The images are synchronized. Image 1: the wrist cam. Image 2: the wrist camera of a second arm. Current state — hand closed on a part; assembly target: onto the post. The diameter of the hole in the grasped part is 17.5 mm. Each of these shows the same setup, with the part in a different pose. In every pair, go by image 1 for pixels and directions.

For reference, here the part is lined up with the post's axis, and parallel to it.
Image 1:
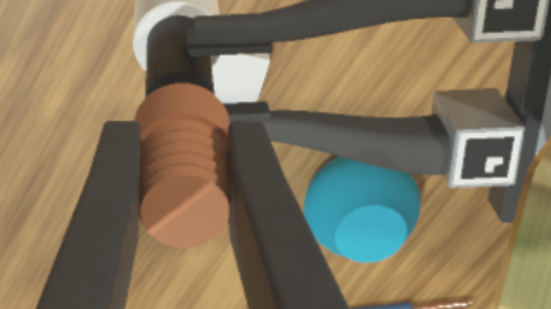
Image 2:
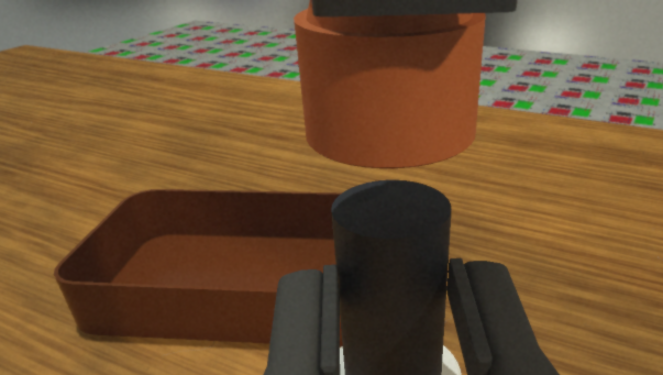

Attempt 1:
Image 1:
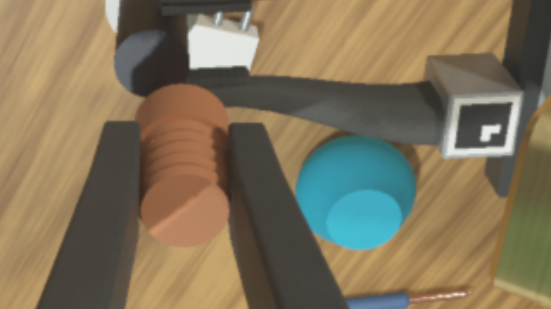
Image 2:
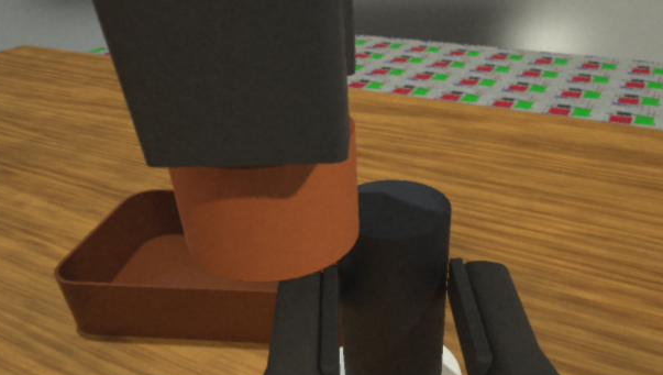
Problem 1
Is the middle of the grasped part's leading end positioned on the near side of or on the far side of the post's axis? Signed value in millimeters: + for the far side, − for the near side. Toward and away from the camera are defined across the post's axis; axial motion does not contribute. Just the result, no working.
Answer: +16
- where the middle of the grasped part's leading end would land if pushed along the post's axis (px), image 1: (181, 125)

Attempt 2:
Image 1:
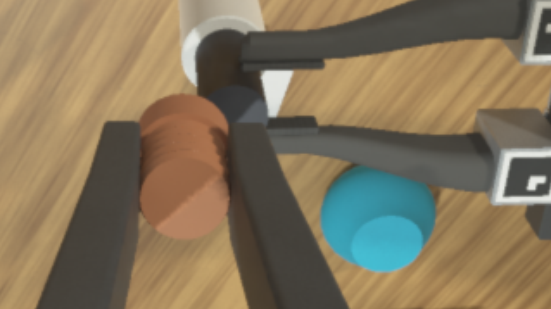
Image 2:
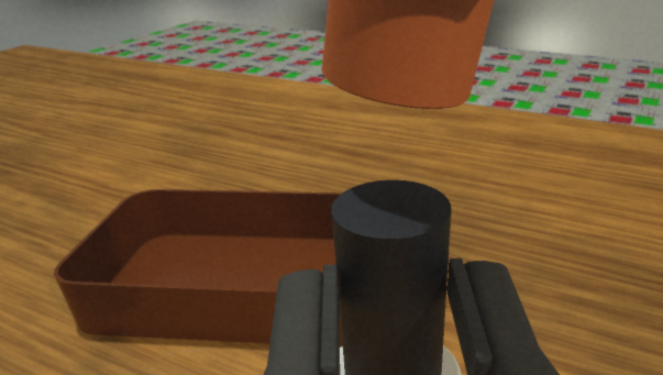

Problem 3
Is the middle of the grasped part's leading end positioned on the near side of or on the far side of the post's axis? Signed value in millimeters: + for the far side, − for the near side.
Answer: -3
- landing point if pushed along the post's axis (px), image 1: (180, 110)

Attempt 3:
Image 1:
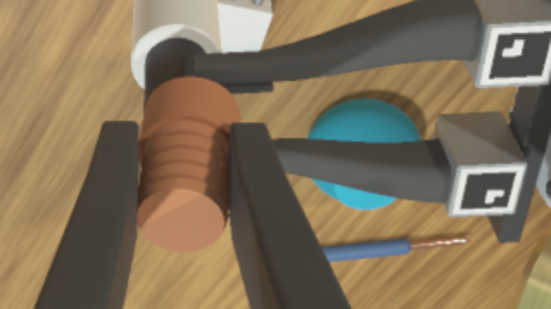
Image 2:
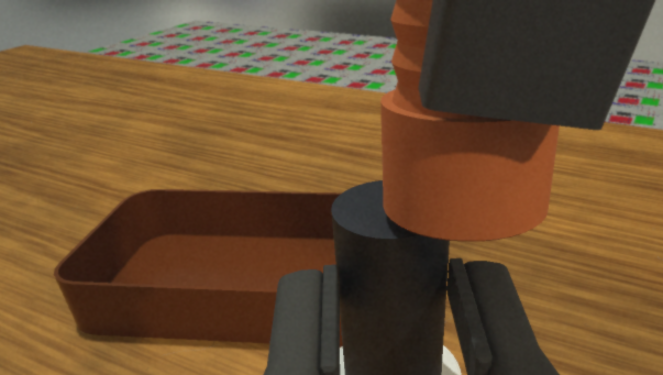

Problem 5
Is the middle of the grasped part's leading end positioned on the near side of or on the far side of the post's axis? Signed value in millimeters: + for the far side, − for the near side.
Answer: -10
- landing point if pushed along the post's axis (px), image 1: (192, 111)
